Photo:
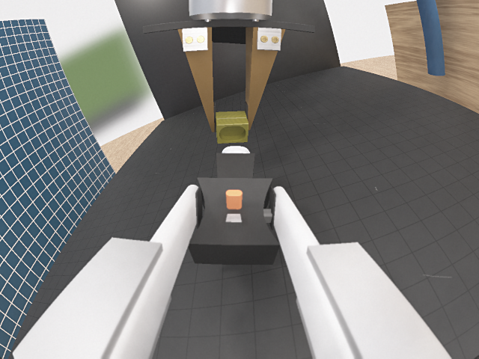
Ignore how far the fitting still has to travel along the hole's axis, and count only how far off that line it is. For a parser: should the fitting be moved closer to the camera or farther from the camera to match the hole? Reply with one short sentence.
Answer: It should be moved closer to the camera.
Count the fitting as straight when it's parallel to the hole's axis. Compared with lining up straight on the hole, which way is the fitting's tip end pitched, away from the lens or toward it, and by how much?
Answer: Toward the lens, 2°
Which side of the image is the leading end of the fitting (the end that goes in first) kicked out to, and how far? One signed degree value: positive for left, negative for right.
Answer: -8°
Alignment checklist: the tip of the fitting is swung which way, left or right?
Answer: right
